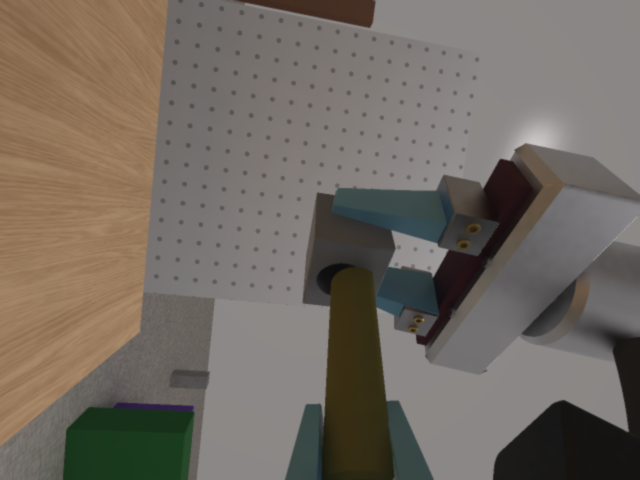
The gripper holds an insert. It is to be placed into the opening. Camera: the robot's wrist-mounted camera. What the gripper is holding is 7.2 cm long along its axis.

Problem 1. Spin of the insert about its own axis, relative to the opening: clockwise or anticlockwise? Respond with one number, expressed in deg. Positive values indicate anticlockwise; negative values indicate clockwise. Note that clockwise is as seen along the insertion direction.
+5
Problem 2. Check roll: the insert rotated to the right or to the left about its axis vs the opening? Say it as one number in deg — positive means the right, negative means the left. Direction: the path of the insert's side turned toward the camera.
-5
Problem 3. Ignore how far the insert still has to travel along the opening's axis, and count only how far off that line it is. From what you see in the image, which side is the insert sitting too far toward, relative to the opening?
The right
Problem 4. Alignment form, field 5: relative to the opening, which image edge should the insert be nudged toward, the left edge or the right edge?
Left edge
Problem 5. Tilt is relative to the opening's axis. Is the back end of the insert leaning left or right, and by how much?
Left, 2°
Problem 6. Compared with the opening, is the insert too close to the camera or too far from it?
Too far
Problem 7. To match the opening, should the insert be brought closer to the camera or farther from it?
Closer
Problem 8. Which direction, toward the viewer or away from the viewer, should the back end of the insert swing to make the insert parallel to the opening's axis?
away
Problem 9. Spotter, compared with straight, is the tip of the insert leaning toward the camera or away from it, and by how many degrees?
Away from the camera, 4°
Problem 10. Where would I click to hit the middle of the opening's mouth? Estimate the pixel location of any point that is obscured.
(340, 280)
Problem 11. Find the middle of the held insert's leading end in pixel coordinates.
(355, 283)
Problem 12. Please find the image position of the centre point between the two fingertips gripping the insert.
(352, 417)
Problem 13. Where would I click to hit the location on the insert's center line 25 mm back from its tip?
(357, 332)
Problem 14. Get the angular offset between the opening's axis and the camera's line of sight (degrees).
47°
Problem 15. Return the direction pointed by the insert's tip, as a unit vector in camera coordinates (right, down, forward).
[0.06, -0.59, 0.81]
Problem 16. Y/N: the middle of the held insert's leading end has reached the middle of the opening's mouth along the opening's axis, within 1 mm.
yes
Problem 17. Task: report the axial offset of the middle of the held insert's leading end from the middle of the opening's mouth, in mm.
1 mm
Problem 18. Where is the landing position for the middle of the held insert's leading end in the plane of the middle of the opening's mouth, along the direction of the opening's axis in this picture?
(355, 282)
